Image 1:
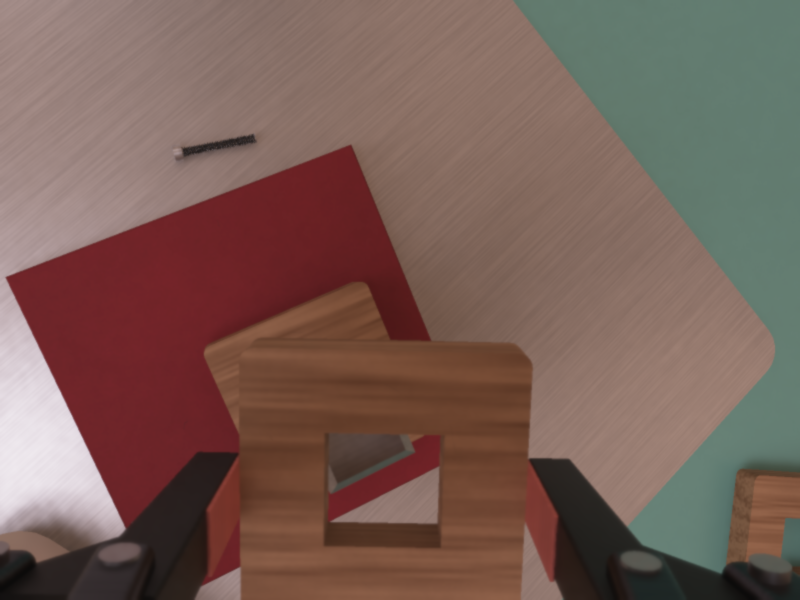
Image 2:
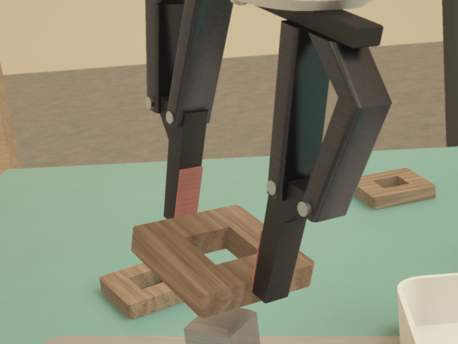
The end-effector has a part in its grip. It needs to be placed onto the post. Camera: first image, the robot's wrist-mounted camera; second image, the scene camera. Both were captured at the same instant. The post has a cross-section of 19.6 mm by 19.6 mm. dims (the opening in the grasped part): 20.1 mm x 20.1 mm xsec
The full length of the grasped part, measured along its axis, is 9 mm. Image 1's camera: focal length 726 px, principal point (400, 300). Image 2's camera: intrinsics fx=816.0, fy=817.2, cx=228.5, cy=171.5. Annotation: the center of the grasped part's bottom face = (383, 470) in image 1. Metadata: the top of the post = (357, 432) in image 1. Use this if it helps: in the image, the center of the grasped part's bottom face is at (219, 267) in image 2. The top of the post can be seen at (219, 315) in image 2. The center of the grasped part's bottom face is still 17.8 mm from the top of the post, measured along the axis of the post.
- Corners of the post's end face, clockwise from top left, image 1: (307, 414), (377, 382), (405, 450), (337, 483)
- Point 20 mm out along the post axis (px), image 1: (378, 455)
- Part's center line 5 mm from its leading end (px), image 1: (383, 481)
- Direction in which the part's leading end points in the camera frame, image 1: [-0.01, -0.14, 0.99]
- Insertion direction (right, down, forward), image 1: [-0.25, -0.02, 0.97]
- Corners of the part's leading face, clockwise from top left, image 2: (128, 249), (234, 224), (312, 285), (201, 319)
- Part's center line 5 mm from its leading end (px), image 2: (221, 255)
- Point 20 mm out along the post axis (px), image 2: (213, 265)
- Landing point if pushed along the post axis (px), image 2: (225, 311)
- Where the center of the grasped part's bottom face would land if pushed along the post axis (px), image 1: (364, 448)
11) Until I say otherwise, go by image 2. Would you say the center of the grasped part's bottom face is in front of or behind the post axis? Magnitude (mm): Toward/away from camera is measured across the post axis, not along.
Behind, 3.0 mm
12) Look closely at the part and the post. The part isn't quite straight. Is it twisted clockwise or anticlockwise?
clockwise
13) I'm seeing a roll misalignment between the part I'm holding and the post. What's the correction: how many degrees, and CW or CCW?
23° CCW
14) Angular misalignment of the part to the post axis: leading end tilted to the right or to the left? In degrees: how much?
Left, 13°
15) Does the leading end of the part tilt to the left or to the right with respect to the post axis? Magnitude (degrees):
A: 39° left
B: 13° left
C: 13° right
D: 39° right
B
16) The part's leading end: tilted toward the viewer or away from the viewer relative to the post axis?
Away
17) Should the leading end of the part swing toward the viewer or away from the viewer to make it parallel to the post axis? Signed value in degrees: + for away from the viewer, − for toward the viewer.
-8
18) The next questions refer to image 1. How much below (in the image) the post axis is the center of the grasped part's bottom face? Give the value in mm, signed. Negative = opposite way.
3.4
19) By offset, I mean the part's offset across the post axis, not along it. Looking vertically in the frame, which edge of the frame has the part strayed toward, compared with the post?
The bottom edge
